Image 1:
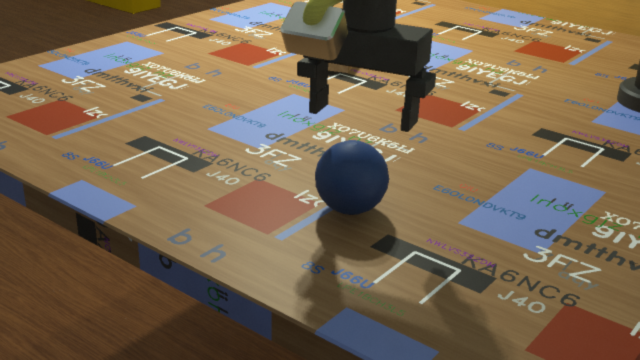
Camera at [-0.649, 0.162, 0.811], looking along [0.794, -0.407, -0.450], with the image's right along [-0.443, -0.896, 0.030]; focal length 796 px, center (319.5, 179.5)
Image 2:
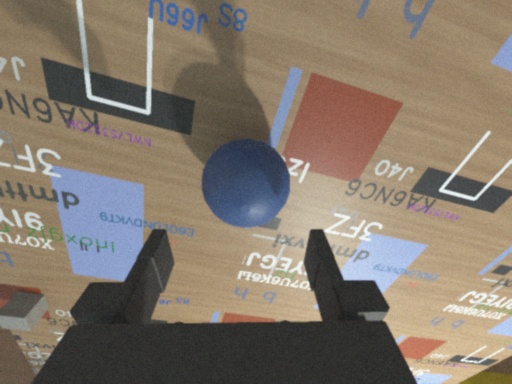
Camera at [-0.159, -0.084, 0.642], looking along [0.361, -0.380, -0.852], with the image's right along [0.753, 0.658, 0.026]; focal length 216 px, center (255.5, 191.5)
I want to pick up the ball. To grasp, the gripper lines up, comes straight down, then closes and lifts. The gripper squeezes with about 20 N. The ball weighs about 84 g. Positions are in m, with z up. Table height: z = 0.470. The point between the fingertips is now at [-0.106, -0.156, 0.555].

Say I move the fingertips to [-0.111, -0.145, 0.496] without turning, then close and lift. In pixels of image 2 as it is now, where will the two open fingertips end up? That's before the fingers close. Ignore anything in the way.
[196, 178] and [294, 179]

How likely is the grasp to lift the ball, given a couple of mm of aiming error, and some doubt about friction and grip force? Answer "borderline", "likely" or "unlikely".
likely

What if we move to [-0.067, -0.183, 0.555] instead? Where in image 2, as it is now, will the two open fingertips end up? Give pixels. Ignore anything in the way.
[202, 296] and [314, 295]

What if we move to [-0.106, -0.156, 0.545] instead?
[176, 233] and [302, 233]

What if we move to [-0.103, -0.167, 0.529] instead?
[178, 229] and [288, 229]

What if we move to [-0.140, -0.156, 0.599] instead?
[36, 298] and [268, 296]

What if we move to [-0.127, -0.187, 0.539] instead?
[124, 240] and [242, 240]

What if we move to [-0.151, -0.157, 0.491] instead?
[141, 154] and [244, 155]

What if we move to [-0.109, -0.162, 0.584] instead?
[138, 300] and [306, 298]
